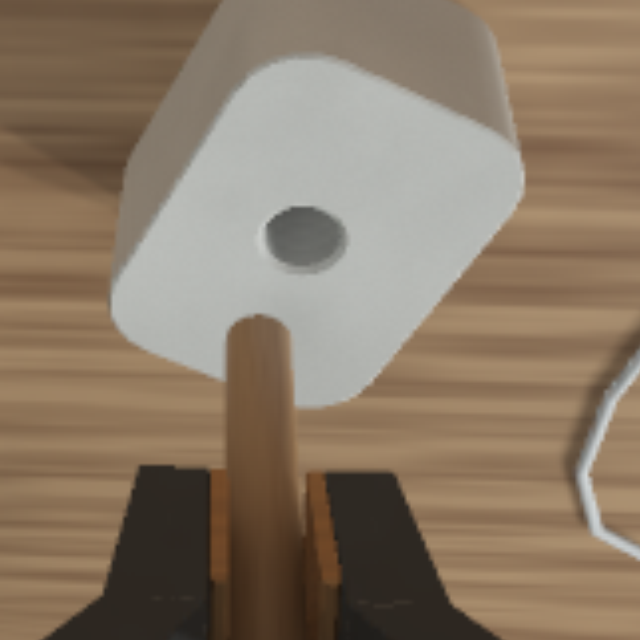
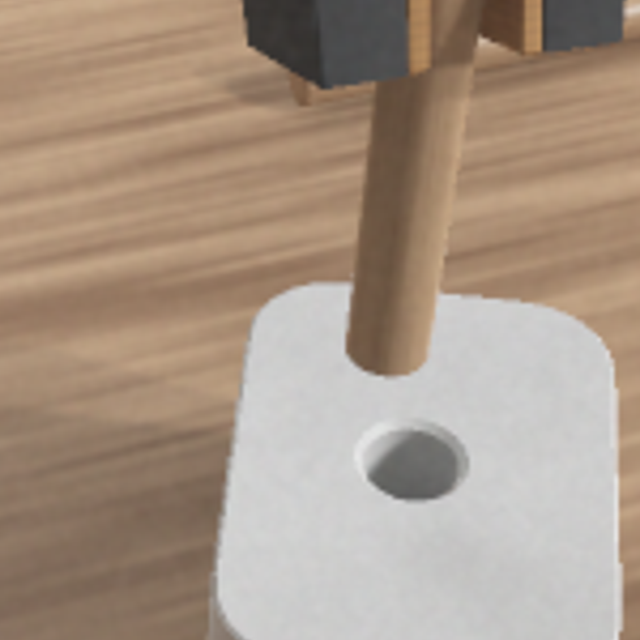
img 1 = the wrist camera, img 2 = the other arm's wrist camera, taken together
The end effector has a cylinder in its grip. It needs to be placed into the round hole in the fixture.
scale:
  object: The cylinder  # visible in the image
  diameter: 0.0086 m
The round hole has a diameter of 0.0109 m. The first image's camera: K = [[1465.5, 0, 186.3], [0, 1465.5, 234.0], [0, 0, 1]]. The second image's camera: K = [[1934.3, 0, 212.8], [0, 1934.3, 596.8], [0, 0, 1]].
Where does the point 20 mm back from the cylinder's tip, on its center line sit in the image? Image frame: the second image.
(409, 185)

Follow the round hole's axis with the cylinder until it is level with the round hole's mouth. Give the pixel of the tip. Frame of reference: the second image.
(367, 478)

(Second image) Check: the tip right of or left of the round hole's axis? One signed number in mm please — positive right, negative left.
-5

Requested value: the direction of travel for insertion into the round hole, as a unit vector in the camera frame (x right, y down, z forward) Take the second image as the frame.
[-0.04, 0.62, 0.78]

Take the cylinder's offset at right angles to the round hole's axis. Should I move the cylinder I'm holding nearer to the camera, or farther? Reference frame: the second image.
I should move it farther.

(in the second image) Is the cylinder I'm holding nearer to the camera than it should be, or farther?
It's nearer than it should be.

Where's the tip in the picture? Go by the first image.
(258, 340)

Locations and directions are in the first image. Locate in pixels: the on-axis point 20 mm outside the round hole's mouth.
(303, 338)

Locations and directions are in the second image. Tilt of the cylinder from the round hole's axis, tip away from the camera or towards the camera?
Towards

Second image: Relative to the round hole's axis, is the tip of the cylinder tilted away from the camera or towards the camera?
Towards

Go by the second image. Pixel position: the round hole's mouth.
(411, 459)

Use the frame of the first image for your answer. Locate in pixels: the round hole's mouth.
(302, 240)

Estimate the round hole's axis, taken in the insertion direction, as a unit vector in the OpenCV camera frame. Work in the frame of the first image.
[0.05, -0.63, 0.78]

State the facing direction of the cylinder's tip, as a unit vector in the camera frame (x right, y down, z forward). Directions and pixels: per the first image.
[0.02, -0.57, 0.82]

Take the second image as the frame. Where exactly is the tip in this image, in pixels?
(386, 349)

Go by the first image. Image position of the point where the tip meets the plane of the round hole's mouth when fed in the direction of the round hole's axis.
(260, 245)

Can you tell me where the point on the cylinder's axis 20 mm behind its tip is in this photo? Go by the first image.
(261, 446)

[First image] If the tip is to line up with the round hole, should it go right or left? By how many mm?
6 mm right

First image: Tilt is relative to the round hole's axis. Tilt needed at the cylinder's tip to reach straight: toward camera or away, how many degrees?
Toward, 4°
